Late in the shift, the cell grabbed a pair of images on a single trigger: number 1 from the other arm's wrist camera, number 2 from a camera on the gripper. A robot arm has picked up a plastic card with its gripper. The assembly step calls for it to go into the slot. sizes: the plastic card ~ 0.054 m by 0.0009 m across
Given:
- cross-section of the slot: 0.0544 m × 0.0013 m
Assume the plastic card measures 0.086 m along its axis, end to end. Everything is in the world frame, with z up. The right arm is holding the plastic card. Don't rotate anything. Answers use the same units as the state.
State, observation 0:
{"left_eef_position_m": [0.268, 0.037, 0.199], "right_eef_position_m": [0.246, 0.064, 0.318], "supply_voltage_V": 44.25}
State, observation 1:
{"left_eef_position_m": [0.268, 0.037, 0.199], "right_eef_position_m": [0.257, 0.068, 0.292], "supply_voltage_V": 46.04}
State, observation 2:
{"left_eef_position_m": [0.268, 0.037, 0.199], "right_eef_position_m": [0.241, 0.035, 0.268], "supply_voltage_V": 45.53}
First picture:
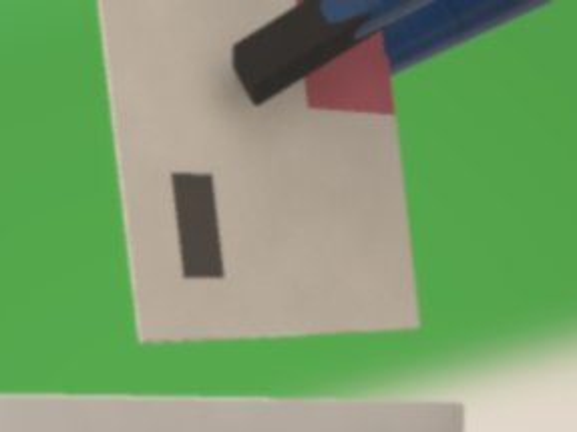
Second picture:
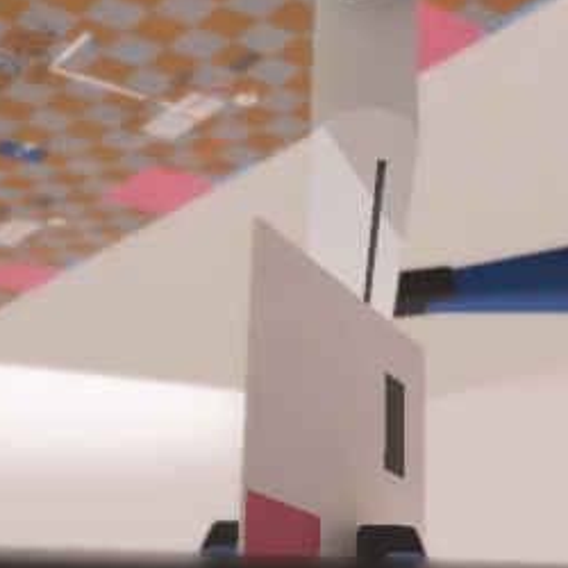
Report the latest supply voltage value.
45.53 V
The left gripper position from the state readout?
[0.268, 0.037, 0.199]
